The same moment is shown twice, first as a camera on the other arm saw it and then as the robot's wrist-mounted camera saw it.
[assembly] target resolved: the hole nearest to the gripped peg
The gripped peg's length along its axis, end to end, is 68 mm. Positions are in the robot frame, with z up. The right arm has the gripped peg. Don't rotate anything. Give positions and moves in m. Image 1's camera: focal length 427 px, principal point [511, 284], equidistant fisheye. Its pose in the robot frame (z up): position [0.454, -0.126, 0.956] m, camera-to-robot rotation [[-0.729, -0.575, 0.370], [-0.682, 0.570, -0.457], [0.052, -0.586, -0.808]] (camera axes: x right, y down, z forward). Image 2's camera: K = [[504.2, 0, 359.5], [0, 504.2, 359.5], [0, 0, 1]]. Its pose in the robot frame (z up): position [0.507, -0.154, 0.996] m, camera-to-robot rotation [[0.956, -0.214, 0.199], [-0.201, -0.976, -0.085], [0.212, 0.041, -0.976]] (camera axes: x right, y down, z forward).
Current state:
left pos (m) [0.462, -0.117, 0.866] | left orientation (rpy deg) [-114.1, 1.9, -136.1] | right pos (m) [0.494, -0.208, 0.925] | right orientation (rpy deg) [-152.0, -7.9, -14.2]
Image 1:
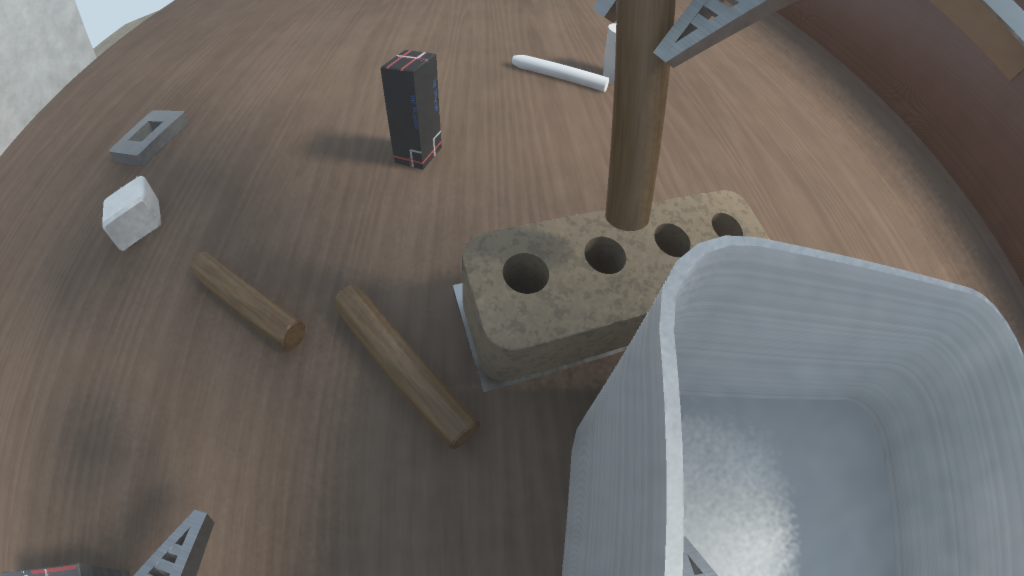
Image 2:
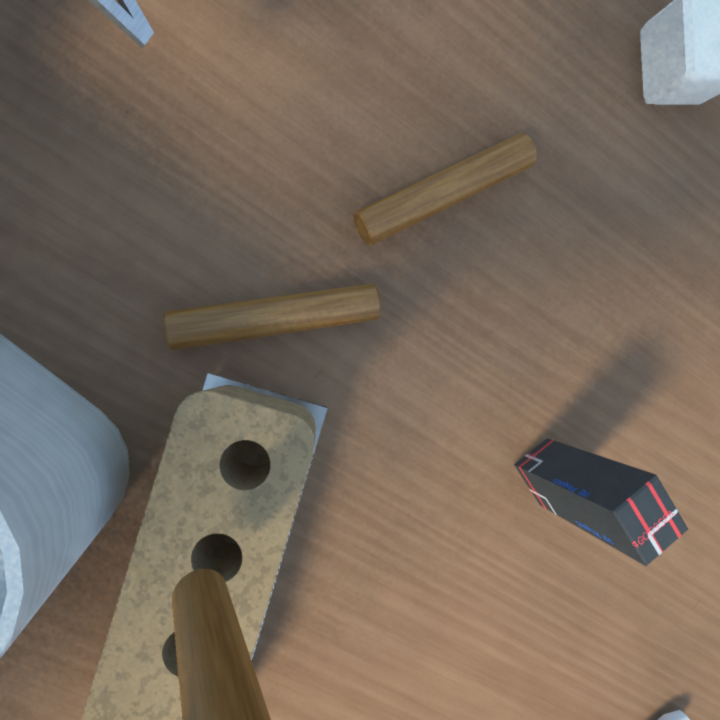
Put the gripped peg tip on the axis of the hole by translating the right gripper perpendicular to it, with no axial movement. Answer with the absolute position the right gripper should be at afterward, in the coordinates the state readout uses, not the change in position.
[0.494, -0.207, 0.925]
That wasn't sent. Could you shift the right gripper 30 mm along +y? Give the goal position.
[0.494, -0.178, 0.925]
